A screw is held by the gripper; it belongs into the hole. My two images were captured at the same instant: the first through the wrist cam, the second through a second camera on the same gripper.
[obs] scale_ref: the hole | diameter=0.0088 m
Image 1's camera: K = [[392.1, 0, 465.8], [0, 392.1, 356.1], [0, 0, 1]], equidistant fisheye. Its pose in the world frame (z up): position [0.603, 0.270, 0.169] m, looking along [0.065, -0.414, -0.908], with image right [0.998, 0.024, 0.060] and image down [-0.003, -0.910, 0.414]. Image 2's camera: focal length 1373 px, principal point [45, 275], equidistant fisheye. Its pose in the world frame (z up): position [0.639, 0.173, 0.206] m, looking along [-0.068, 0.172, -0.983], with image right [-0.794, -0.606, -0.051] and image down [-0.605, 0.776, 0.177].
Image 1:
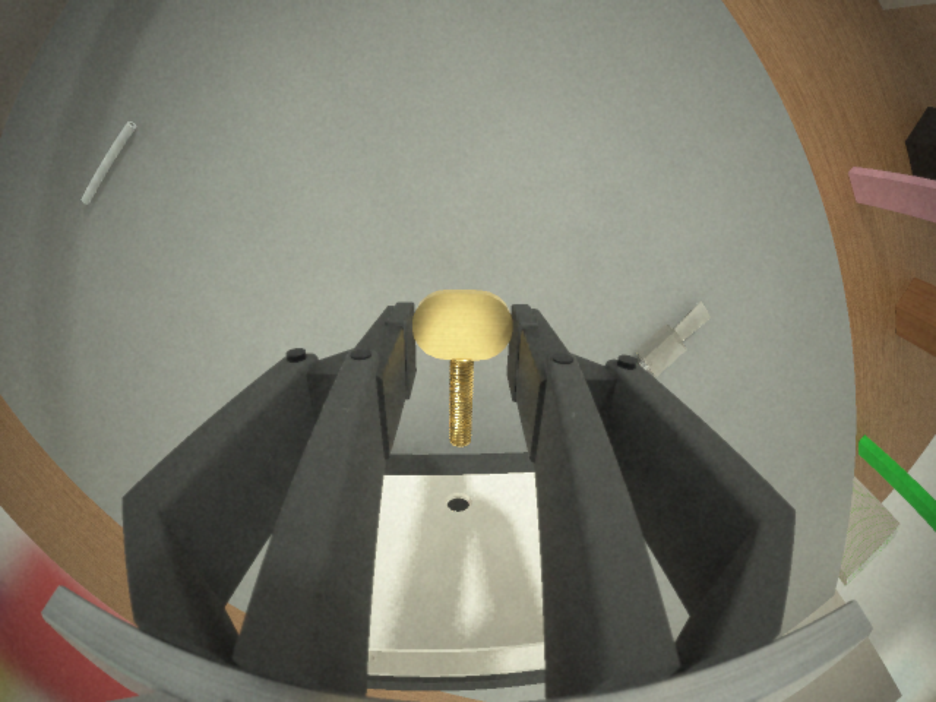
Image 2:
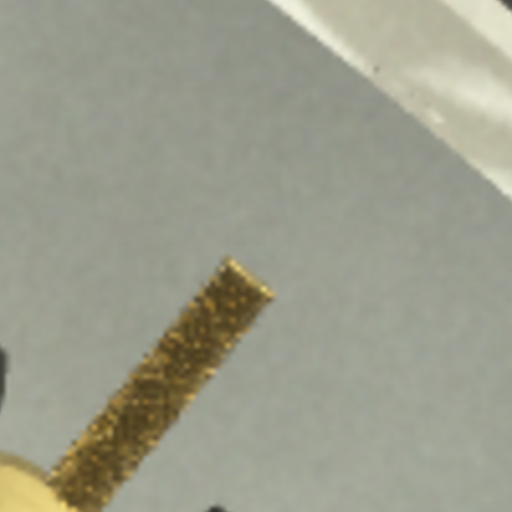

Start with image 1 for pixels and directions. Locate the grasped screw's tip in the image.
[460, 440]

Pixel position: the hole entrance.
[458, 501]

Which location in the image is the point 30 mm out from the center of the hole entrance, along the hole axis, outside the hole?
[459, 440]

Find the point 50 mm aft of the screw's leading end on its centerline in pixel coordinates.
[462, 304]

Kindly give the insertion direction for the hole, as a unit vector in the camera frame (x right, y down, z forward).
[-0.02, 0.91, 0.41]

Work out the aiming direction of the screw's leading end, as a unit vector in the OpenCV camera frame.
[-0.02, 0.91, 0.41]

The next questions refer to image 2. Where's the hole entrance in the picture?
[411, 97]

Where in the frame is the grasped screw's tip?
[252, 274]

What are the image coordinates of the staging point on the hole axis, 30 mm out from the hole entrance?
[237, 316]

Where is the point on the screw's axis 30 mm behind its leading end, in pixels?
[86, 477]

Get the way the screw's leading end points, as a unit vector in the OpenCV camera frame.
[0.61, -0.78, -0.17]

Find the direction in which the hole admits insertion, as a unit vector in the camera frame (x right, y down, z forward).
[0.61, -0.78, -0.17]

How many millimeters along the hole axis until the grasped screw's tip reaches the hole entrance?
25.9 mm

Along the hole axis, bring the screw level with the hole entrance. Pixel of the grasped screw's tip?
[397, 91]

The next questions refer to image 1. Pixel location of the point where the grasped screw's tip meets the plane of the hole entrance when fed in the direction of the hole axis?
[459, 492]

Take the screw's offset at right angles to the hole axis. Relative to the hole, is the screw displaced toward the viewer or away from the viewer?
Away from the viewer

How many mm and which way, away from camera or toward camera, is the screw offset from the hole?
5.4 mm away from the camera.

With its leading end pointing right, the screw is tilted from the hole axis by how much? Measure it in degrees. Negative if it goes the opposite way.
0
